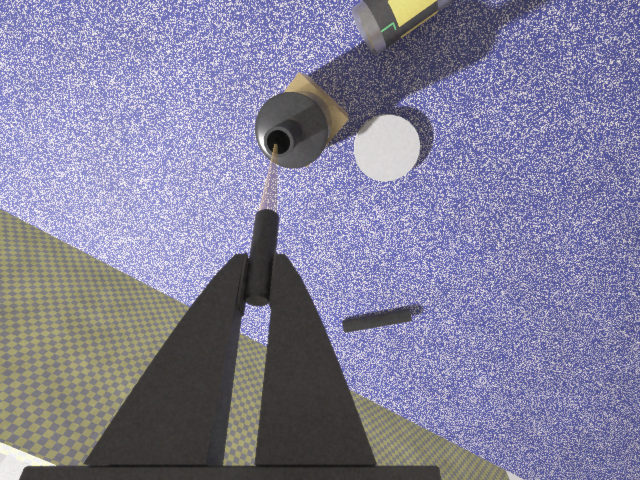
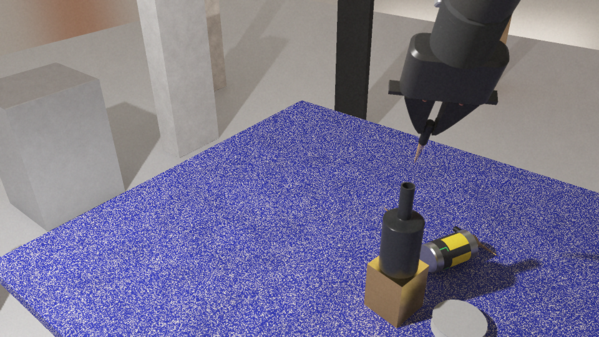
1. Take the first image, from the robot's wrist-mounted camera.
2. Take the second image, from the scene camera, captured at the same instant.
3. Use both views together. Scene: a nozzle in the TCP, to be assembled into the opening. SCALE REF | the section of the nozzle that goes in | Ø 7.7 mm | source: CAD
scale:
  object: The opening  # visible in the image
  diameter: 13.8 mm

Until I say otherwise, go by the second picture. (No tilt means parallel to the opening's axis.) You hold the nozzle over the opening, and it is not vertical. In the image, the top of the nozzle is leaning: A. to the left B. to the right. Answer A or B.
B

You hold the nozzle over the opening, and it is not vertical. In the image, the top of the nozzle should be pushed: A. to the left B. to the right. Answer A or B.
A

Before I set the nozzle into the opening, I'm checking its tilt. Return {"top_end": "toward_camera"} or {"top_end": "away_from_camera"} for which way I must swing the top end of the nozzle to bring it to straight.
{"top_end": "away_from_camera"}

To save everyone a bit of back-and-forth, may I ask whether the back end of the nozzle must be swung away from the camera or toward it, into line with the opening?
Away

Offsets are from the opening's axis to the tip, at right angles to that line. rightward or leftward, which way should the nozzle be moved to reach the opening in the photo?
leftward

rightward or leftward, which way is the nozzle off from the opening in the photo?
rightward

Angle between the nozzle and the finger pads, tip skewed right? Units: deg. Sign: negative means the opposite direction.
0.0

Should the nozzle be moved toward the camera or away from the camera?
toward the camera

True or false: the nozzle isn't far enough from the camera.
False

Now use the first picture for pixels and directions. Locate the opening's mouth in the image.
(278, 142)

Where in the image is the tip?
(276, 145)

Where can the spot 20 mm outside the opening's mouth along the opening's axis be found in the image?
(271, 147)

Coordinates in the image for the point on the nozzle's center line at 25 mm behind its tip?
(271, 180)

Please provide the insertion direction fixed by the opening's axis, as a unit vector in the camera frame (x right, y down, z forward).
[0.07, -0.40, 0.91]

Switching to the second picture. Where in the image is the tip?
(414, 162)

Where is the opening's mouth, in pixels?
(408, 185)

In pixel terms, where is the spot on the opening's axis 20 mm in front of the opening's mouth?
(409, 171)

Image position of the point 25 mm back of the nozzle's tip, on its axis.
(418, 151)

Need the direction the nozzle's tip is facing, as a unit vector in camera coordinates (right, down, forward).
[0.01, 0.49, 0.87]

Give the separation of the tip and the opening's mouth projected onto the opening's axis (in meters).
0.0318 m

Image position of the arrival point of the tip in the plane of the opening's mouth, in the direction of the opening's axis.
(411, 184)

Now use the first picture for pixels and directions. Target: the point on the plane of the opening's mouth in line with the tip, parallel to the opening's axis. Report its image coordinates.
(286, 137)

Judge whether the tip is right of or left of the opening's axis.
Right

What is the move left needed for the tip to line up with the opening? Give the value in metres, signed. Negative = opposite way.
0.0046
